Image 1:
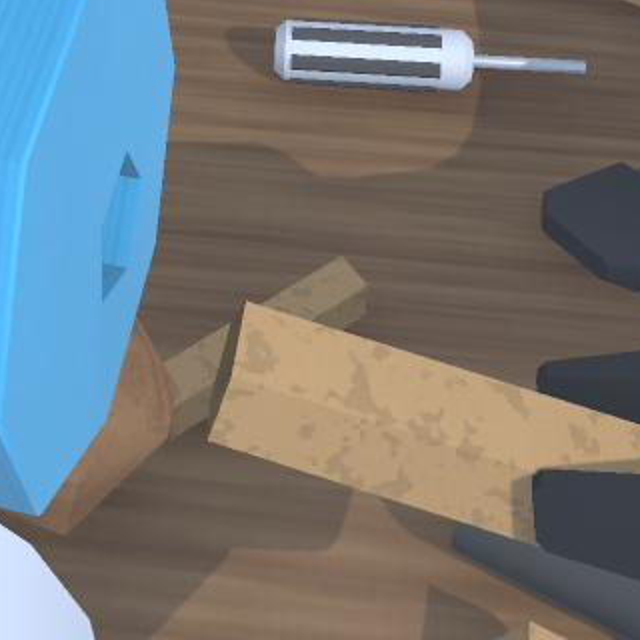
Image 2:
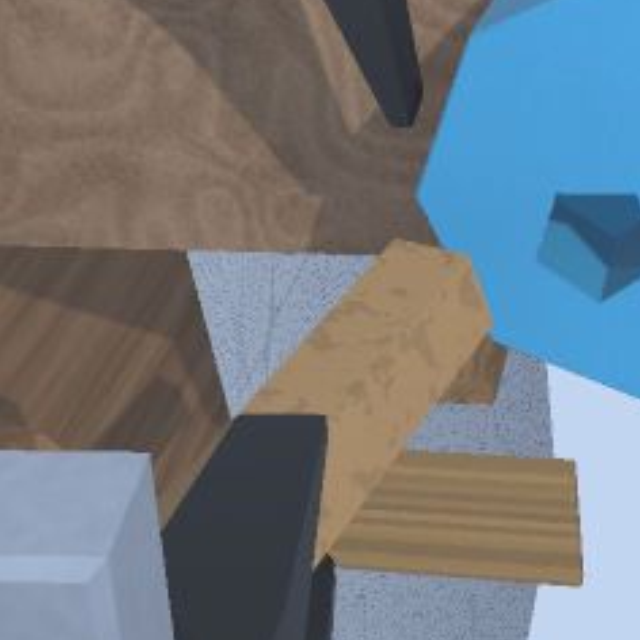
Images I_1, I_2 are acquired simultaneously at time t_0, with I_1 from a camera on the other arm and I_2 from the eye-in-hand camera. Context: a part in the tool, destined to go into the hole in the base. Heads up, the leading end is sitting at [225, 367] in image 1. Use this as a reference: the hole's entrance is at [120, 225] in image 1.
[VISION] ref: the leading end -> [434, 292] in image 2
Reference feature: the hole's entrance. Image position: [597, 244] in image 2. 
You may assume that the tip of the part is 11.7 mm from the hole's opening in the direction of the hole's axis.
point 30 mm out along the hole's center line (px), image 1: [403, 278]
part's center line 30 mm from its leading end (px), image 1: [485, 450]
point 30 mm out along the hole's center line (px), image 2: [564, 370]
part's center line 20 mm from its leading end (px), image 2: [353, 392]
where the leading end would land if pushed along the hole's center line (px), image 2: [454, 248]
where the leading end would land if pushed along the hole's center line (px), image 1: [124, 346]
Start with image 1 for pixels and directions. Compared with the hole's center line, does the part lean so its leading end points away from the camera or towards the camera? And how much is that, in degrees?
towards, 14°
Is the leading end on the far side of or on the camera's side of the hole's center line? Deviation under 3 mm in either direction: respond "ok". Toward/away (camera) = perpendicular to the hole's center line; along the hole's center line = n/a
far side
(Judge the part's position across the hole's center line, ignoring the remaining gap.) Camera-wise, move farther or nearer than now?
Nearer
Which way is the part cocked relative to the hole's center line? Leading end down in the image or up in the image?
up
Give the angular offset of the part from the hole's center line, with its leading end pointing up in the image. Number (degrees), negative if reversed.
6
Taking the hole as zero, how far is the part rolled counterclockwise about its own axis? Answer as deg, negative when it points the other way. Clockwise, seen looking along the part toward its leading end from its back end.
-4
